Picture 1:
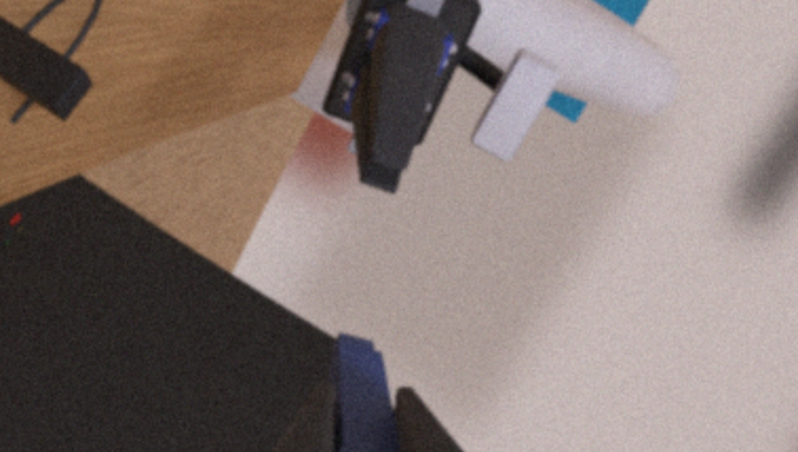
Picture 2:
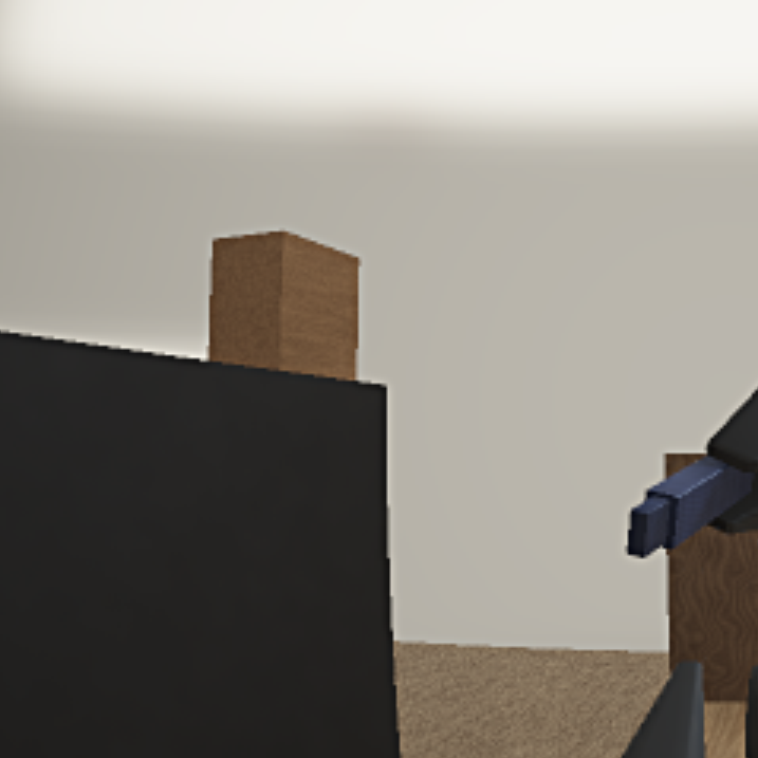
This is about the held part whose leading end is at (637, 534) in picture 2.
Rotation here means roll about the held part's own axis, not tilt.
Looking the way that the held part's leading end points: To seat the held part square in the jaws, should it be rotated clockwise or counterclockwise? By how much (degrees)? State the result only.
Counterclockwise, 13 deg

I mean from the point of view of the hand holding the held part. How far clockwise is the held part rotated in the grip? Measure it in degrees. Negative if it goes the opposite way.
13

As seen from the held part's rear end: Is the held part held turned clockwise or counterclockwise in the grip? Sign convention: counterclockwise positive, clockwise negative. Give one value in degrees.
-13

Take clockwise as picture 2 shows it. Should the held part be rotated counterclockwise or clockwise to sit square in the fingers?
Clockwise
